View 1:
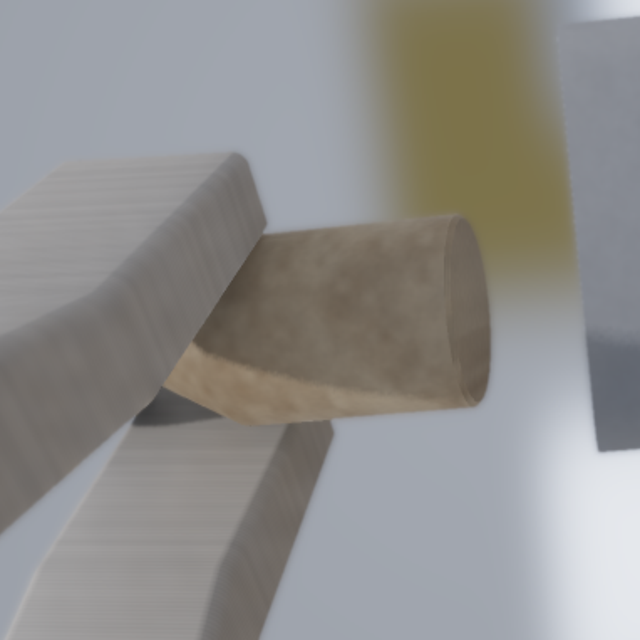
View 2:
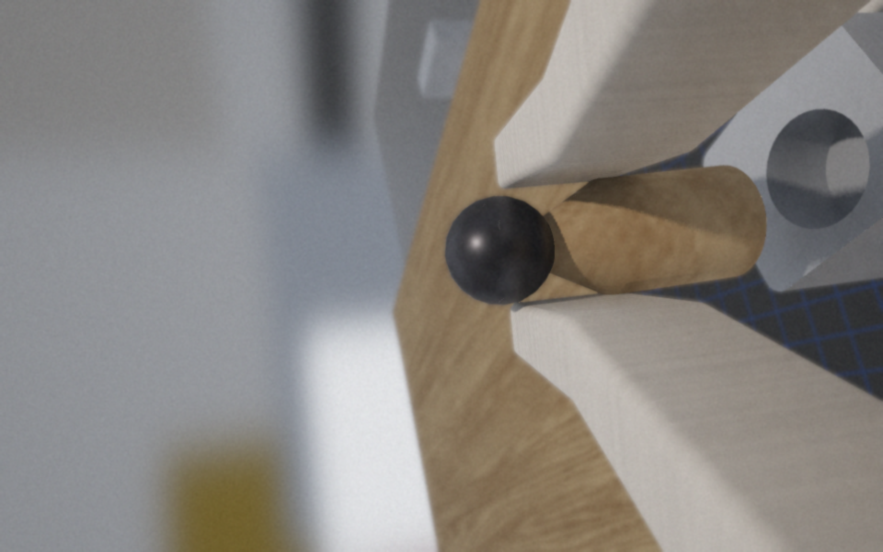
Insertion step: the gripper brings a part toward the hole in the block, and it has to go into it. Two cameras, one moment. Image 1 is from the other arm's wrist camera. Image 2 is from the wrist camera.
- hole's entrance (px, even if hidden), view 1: (590, 274)
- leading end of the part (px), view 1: (472, 309)
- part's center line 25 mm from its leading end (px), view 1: (238, 331)
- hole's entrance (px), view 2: (812, 170)
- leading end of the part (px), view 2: (726, 221)
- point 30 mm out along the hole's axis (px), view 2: (658, 182)
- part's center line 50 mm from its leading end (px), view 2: (452, 256)
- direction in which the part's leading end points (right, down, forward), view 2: [0.97, -0.13, 0.20]
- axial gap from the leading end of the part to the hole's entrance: 12.7 mm
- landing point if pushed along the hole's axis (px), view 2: (785, 215)
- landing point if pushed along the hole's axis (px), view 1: (596, 298)

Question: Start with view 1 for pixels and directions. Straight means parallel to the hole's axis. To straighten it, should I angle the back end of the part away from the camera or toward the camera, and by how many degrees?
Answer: Toward the camera, 2 degrees

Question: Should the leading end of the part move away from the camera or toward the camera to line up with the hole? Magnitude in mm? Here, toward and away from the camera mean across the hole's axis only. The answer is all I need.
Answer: toward, 9.2 mm

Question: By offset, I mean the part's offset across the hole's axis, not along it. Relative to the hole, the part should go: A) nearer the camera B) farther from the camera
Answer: A

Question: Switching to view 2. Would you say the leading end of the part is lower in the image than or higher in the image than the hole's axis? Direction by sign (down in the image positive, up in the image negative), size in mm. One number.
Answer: +7.5

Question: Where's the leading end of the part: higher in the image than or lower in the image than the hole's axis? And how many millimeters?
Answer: lower, 7.5 mm

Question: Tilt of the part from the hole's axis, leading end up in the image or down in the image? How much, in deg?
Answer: up, 2 degrees

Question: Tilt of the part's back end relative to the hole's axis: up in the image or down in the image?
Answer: down
